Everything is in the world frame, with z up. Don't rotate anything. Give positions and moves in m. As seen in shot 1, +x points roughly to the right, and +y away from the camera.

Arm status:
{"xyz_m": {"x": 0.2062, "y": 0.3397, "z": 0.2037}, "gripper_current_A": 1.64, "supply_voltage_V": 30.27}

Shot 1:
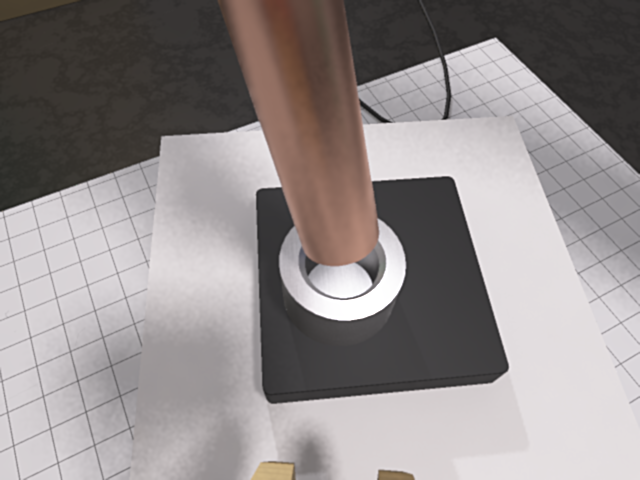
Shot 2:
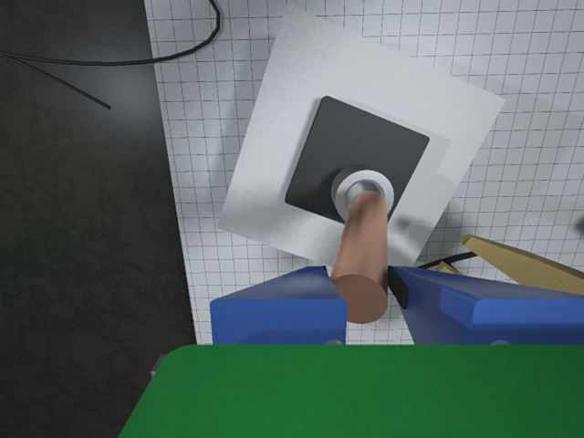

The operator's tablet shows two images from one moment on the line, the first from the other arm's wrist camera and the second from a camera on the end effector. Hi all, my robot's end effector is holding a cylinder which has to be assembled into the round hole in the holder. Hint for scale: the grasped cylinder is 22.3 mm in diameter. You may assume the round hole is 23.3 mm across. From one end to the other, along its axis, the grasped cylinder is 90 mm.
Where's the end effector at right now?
{"x": 0.2062, "y": 0.3397, "z": 0.2037}
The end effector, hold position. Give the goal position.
{"x": 0.2062, "y": 0.3397, "z": 0.2037}
